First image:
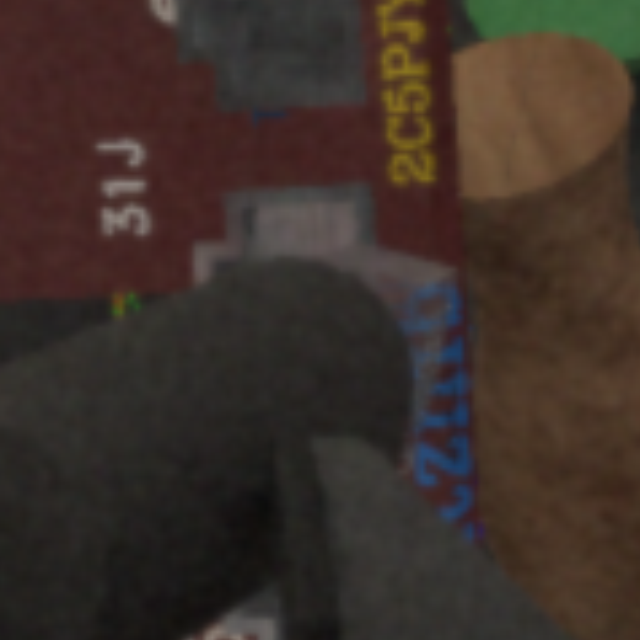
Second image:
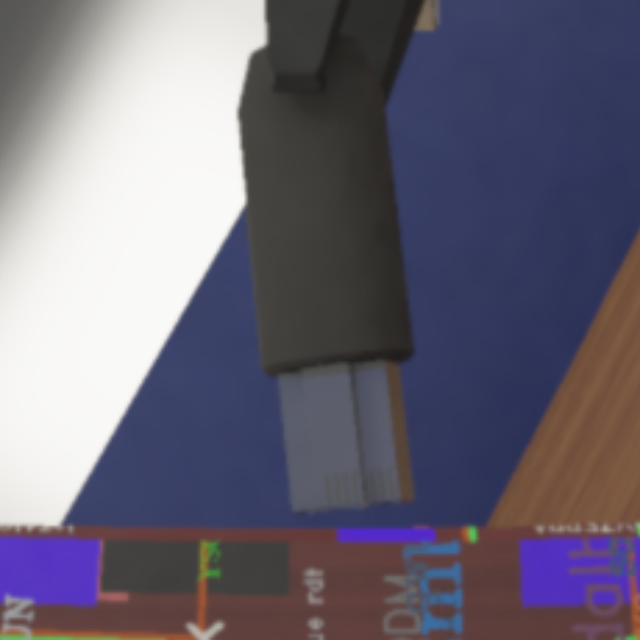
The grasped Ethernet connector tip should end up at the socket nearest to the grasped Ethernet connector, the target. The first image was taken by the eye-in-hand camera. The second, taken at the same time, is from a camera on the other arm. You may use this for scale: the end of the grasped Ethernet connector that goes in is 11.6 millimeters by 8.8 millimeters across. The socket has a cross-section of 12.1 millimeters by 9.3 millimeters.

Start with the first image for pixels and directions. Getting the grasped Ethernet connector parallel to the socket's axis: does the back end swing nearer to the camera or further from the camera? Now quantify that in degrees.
3.1° further
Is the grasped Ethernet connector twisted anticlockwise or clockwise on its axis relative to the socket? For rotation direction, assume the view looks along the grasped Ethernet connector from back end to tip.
clockwise
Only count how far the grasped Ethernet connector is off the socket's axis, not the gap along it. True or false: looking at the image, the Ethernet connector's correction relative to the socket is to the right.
False
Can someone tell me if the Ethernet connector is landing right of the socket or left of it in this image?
It's landing right of it.
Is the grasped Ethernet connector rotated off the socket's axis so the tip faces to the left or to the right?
right
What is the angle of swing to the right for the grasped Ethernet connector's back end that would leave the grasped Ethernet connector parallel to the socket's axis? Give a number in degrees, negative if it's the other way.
19.4
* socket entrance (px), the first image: (305, 295)
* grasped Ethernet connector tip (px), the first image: (389, 345)
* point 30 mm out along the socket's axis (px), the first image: (279, 448)
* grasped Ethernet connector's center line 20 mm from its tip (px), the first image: (260, 417)
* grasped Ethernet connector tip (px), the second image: (354, 507)
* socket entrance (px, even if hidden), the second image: (350, 594)
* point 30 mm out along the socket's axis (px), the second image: (350, 324)
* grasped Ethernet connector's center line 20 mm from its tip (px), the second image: (333, 320)
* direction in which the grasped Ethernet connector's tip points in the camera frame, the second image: [0.11, 0.97, -0.20]
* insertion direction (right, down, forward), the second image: [0.00, 0.86, -0.51]
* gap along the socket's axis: 11 mm
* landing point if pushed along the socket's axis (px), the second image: (354, 609)
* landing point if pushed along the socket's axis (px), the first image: (392, 294)
